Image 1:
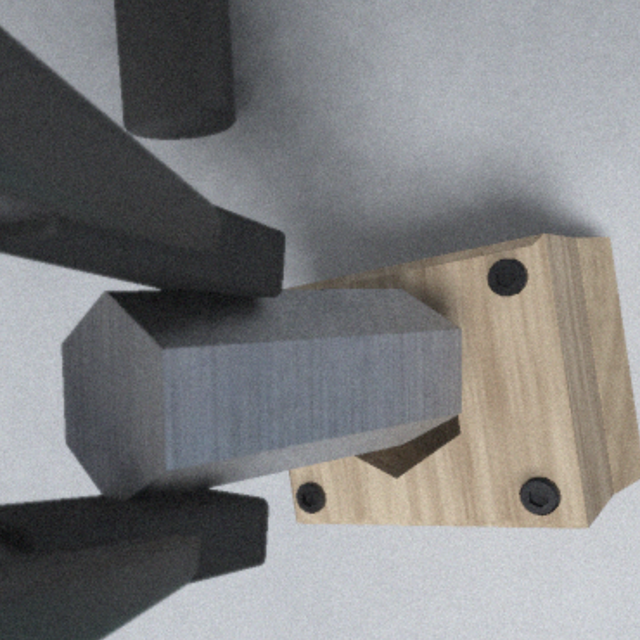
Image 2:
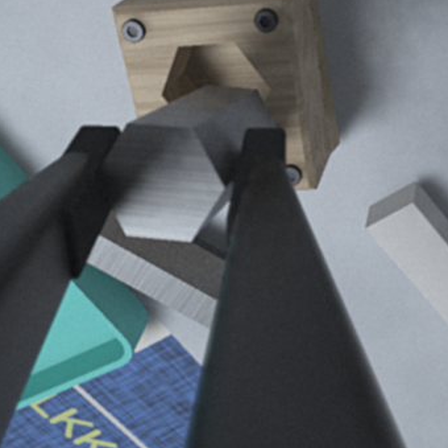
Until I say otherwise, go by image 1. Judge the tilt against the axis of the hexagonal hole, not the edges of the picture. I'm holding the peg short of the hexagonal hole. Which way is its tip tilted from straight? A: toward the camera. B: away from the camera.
A
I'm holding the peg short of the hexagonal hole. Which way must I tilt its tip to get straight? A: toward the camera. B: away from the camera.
B
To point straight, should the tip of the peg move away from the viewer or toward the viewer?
away
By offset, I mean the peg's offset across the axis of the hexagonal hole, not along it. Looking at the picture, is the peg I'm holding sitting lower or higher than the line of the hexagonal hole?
higher
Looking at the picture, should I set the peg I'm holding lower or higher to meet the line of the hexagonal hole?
lower
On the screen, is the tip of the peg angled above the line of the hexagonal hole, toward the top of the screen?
No
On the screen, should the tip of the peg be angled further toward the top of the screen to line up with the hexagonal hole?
Yes
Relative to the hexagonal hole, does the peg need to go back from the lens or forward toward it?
Back from the lens, 8.0 mm.
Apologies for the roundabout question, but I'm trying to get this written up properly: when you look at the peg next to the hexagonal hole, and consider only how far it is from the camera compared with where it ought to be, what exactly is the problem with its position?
It's too close to the camera
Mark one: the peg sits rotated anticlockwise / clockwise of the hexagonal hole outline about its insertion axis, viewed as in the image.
clockwise
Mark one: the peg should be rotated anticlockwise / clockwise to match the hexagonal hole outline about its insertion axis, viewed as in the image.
anticlockwise
